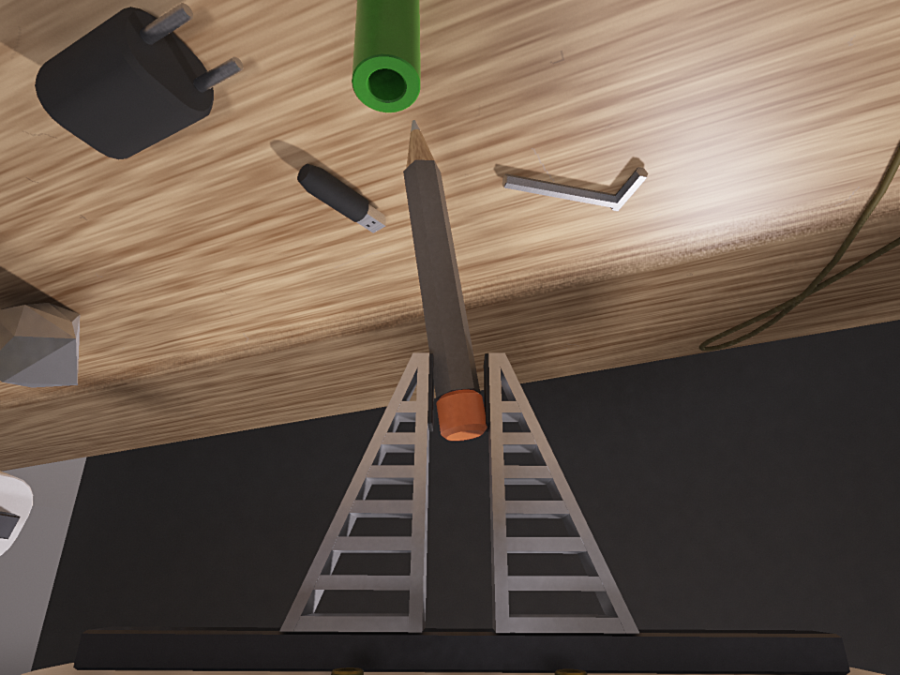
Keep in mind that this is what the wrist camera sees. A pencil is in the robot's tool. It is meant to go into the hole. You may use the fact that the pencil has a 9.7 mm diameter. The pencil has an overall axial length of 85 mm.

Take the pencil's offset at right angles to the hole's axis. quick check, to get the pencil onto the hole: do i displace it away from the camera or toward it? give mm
toward the camera, 1.0 mm
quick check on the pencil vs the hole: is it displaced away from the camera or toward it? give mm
away from the camera, 1.0 mm
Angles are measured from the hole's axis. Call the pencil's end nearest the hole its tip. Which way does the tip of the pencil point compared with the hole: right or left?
Left
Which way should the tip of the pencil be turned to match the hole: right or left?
Right
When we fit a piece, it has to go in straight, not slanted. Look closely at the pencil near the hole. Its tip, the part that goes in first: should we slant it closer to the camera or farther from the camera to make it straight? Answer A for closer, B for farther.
B
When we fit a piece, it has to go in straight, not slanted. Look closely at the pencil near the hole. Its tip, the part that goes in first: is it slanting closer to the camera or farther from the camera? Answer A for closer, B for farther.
A
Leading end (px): (413, 121)
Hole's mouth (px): (386, 86)
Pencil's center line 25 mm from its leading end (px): (426, 197)
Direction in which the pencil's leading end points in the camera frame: [-0.15, -0.91, 0.39]
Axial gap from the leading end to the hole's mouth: 11.6 mm
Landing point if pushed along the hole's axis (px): (413, 90)
